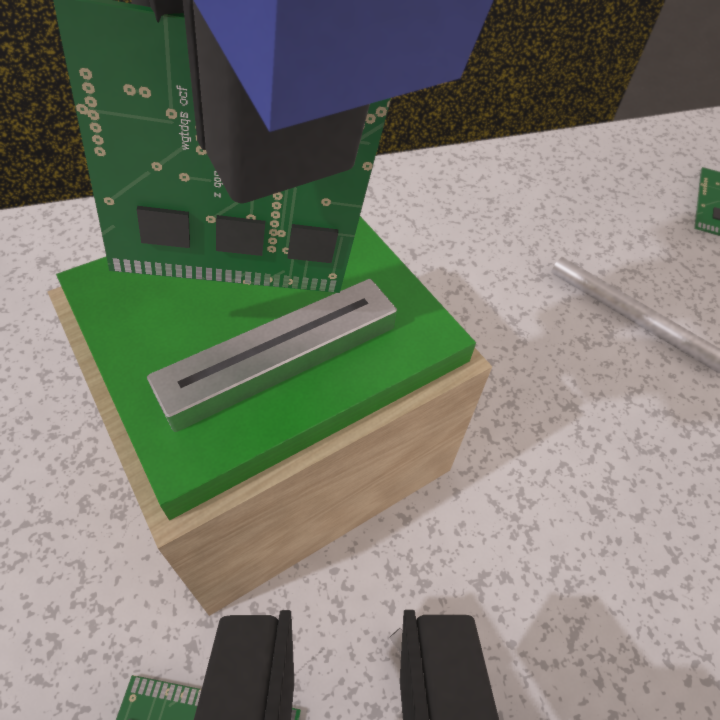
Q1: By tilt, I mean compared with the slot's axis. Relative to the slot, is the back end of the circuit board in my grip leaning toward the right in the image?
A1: Yes
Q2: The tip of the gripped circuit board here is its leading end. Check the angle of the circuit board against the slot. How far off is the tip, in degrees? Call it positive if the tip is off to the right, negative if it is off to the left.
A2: -9°
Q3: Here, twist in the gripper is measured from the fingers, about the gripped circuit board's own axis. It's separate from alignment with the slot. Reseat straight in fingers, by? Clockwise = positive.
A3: -29°
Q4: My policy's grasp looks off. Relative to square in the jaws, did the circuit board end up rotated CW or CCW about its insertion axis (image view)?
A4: CW
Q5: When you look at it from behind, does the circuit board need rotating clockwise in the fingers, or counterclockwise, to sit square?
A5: counterclockwise
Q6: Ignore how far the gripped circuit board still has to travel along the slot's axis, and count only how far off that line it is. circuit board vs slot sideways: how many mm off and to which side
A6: 8.6 mm, left
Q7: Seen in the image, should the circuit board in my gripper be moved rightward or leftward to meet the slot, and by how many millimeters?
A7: Rightward, 8.6 mm
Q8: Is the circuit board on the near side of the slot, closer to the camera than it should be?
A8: No
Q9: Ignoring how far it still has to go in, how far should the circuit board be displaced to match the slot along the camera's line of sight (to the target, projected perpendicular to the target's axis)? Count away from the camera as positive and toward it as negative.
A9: -6.5 mm
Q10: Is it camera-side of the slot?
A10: No.
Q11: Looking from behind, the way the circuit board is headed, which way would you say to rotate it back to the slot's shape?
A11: Counterclockwise.
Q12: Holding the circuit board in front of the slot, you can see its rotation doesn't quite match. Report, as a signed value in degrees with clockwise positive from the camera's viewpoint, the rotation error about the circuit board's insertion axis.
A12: +29 degrees
